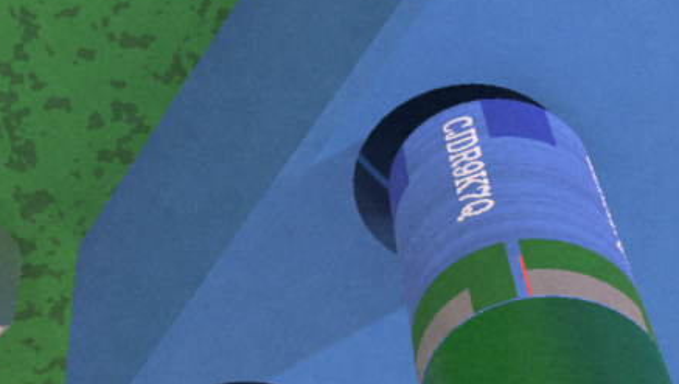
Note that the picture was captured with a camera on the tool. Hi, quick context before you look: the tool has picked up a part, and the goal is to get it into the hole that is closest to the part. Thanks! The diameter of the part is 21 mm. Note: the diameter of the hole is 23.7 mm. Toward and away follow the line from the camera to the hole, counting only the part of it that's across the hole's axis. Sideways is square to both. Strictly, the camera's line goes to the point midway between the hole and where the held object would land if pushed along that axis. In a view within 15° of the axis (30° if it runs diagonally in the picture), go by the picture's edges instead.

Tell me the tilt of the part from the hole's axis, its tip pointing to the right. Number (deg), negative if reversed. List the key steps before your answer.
Tip at (488, 182)
20 mm back along its center line: (518, 297)
If it were straight, that would be at (526, 294)
The difference has a component of 8.1 px to the left
At about 10.81 px/mm, that's 8.1 / 10.81 = 0.7 mm
Its rear end leans asin(0.7 / 20) = 2° that way, so its tip points to the right
=> +2
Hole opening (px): (463, 179)
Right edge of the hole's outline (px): (573, 149)
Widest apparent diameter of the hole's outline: 224 px
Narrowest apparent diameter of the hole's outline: 184 px
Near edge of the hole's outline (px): (434, 89)
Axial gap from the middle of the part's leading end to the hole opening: 2.3 mm
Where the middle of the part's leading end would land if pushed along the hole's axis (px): (485, 171)
